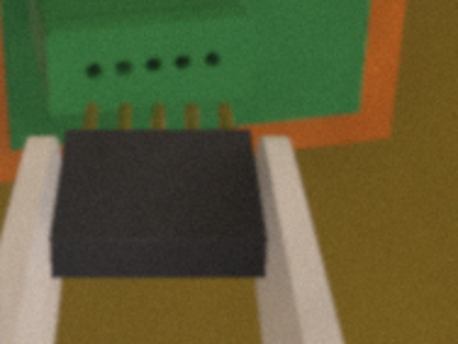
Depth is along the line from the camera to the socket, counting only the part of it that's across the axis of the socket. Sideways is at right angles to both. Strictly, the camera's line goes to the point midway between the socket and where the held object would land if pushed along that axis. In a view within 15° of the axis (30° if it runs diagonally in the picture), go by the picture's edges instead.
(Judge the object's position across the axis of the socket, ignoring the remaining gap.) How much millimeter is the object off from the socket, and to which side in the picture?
2.0 mm to the left
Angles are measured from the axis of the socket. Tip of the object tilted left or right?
Right
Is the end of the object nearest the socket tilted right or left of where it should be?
right
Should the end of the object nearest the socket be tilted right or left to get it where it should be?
left
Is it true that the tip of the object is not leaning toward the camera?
Yes
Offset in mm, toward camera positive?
2.1 mm
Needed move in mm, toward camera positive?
-2.1 mm
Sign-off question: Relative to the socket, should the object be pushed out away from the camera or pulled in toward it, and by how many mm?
Out away from the camera, 2.1 mm
